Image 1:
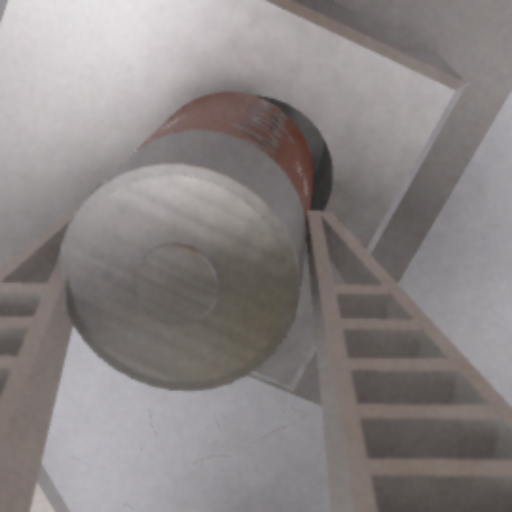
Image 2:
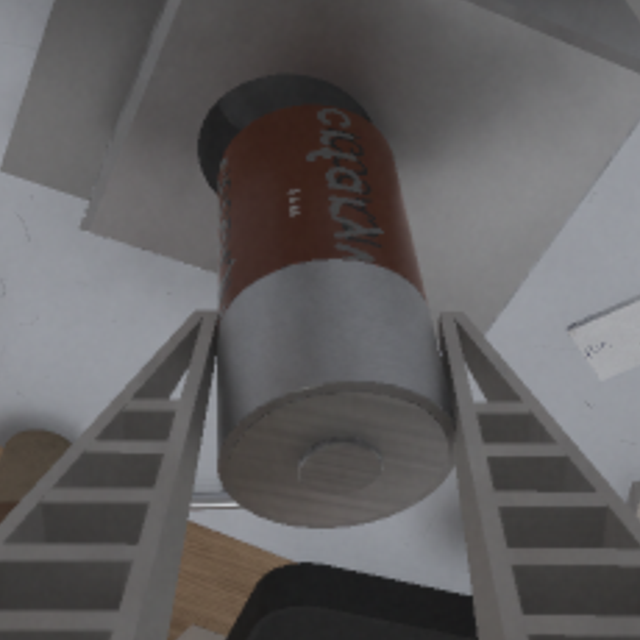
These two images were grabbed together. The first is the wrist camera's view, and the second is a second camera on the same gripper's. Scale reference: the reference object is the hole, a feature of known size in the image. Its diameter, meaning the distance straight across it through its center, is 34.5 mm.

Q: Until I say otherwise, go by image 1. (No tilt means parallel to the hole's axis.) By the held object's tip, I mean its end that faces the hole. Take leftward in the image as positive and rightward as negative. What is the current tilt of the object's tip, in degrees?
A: -5°
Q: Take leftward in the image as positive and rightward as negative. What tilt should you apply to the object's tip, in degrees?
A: 5°
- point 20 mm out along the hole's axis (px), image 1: (247, 212)
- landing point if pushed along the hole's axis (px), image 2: (307, 162)
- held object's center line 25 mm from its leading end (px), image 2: (318, 270)
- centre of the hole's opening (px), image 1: (249, 177)
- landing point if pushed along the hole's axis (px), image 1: (231, 167)
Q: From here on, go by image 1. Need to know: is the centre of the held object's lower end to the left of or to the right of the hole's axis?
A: left
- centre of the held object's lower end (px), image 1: (230, 173)
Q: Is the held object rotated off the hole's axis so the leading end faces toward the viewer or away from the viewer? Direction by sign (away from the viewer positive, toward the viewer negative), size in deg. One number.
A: +4
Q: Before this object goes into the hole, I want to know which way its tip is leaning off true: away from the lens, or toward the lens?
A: Away from the lens
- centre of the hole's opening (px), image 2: (288, 153)
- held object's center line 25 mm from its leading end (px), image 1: (213, 208)
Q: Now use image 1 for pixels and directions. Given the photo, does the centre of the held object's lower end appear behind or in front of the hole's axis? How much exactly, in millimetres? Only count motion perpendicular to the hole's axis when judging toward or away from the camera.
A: 1.9 mm in front
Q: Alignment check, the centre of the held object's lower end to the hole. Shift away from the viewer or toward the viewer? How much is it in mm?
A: 1.9 mm away
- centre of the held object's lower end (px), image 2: (307, 175)
